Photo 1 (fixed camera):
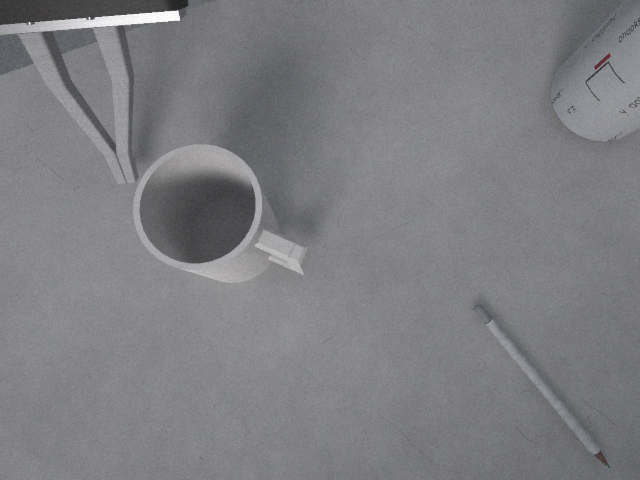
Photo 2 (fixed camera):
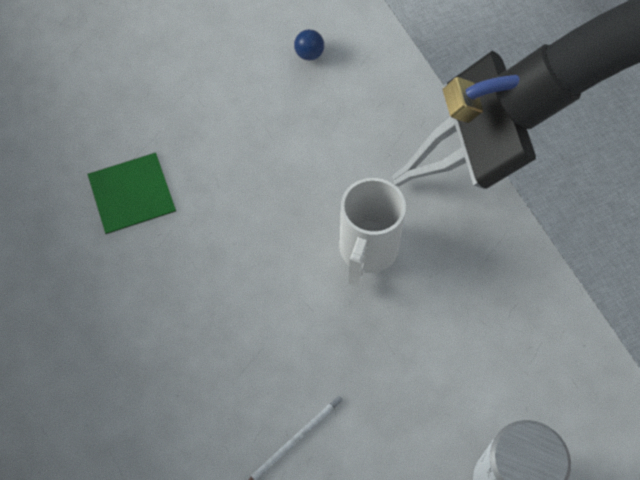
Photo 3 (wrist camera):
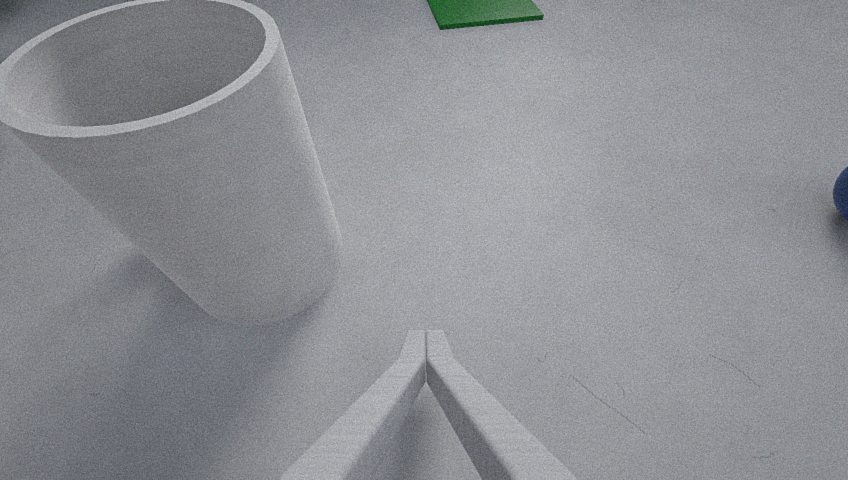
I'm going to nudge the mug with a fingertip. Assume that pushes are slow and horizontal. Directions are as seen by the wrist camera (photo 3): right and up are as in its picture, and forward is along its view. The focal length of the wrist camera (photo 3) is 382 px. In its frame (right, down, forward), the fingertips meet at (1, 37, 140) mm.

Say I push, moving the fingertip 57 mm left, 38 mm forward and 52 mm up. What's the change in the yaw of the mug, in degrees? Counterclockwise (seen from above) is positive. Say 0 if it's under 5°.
23

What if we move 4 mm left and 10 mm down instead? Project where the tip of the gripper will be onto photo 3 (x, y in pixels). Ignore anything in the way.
(413, 370)
